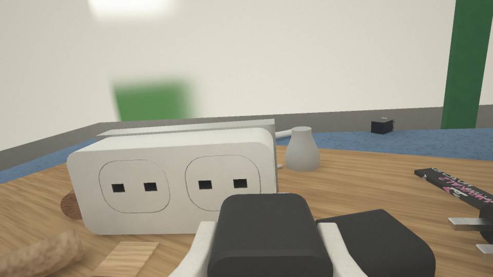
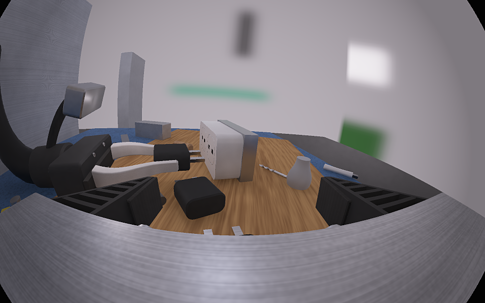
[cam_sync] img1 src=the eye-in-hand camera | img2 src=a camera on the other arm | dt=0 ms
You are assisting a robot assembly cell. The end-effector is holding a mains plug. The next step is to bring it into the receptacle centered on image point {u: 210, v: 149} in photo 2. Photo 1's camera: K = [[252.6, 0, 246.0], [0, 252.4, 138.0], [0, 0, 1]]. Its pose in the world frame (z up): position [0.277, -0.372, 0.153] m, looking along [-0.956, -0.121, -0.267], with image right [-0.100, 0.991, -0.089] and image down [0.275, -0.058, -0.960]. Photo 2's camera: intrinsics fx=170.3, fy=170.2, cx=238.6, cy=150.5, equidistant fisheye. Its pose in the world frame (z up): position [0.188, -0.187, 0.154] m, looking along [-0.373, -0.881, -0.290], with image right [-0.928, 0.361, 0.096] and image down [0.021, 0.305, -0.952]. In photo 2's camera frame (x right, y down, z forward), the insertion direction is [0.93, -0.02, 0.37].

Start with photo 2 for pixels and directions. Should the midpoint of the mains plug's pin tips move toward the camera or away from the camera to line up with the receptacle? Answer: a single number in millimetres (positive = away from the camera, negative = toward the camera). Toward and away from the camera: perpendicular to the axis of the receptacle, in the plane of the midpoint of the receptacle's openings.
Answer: +23.9
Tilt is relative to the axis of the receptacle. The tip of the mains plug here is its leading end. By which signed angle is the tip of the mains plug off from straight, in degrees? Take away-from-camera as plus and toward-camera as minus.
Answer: +5°
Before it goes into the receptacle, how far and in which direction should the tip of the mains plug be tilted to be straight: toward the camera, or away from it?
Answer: 5° toward the camera
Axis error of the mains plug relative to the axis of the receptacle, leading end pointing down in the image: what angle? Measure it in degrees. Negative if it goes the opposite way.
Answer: -1
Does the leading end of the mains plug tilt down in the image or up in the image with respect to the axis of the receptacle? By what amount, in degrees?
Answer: 1 degree up
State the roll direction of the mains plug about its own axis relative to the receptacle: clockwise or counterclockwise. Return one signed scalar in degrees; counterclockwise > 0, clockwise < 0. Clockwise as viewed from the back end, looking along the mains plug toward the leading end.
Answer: -3
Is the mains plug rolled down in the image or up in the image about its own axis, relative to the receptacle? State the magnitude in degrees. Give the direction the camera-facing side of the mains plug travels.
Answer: 3 degrees down
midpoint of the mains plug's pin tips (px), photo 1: (262, 195)
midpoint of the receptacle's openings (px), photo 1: (222, 184)
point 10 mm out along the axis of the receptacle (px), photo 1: (219, 192)
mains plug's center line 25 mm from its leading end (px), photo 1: (265, 222)
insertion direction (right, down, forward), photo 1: [0.10, -0.27, 0.96]
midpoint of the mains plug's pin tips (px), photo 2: (202, 155)
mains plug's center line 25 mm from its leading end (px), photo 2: (182, 156)
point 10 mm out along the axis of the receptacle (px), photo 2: (203, 149)
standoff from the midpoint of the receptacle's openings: 15.7 mm
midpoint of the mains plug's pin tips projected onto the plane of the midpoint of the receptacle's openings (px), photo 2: (214, 155)
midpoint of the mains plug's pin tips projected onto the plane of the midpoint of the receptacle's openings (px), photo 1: (263, 183)
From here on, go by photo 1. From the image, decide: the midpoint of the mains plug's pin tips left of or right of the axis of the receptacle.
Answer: right
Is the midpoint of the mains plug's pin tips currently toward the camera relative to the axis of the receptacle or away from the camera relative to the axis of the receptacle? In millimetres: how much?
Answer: 7.7 mm toward
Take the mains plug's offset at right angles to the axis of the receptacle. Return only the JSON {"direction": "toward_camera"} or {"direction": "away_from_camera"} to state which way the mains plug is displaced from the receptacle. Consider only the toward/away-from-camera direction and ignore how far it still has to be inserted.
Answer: {"direction": "toward_camera"}
